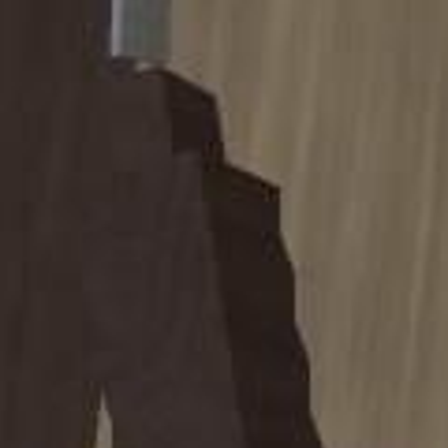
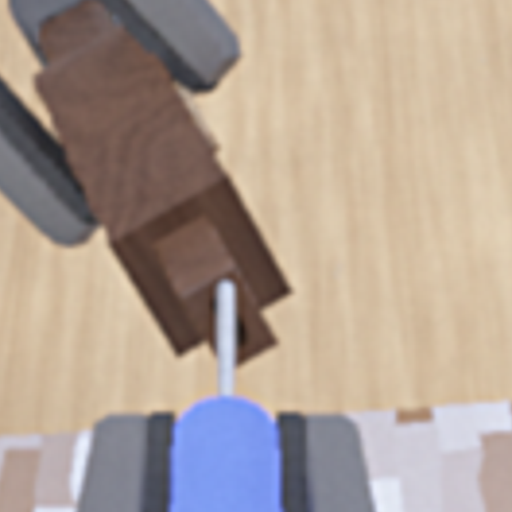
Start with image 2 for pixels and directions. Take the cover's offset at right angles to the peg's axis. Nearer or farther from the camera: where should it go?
nearer

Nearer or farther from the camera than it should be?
farther

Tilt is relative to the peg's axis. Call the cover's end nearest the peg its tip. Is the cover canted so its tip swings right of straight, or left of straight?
Right

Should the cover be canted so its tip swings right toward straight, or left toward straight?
Left

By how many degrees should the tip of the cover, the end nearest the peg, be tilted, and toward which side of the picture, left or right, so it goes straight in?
16° to the left
